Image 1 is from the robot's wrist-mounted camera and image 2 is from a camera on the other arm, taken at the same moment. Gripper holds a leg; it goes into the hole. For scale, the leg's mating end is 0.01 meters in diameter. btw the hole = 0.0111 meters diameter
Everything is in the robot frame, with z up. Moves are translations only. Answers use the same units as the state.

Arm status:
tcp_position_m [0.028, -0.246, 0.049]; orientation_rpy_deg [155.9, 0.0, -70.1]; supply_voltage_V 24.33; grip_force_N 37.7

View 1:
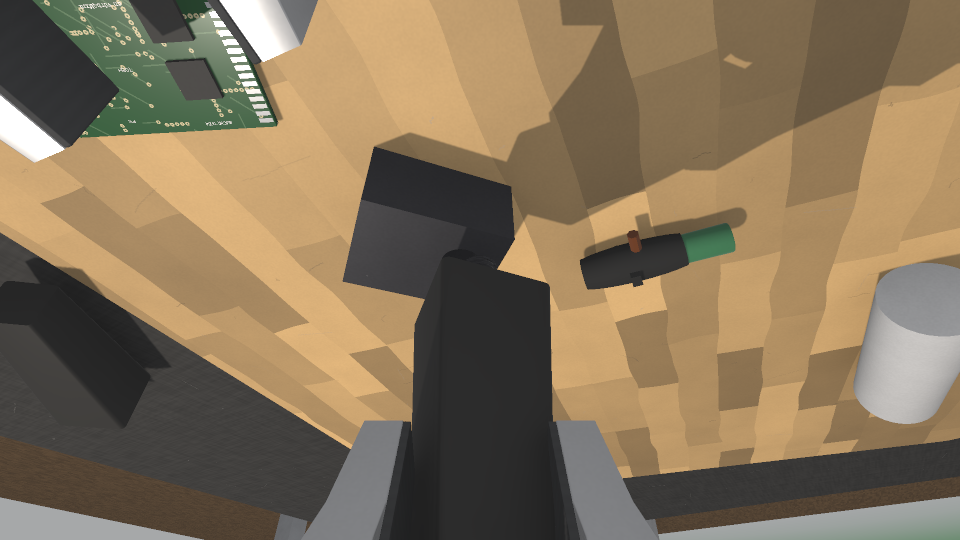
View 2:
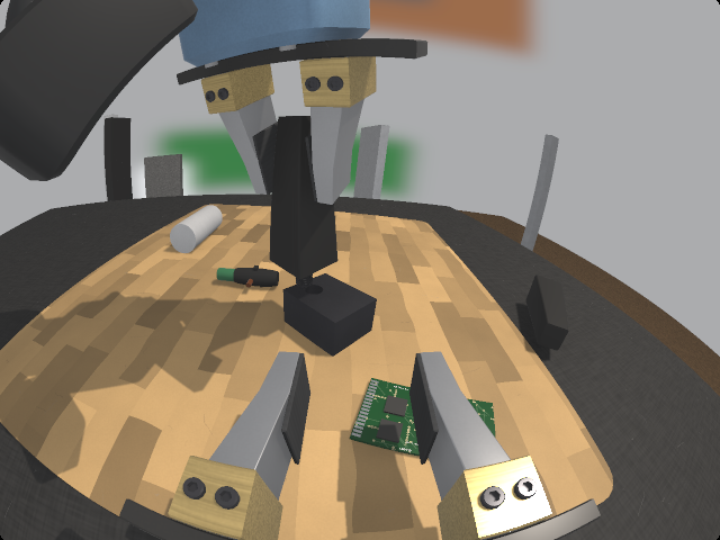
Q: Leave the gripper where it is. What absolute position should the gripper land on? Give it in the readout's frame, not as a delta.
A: [0.028, -0.246, 0.049]
